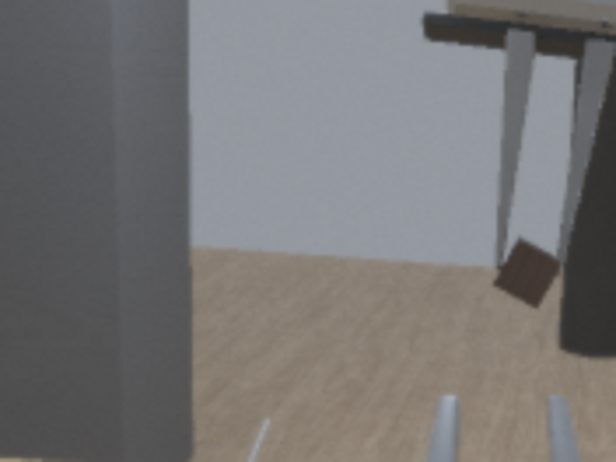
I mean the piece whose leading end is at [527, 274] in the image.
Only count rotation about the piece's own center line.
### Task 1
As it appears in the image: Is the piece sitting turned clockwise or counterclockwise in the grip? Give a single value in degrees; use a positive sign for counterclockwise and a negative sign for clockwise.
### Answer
-21

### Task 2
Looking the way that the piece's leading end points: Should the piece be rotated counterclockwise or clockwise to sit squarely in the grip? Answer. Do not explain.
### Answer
clockwise

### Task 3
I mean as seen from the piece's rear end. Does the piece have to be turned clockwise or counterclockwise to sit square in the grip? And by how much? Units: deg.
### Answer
21° clockwise
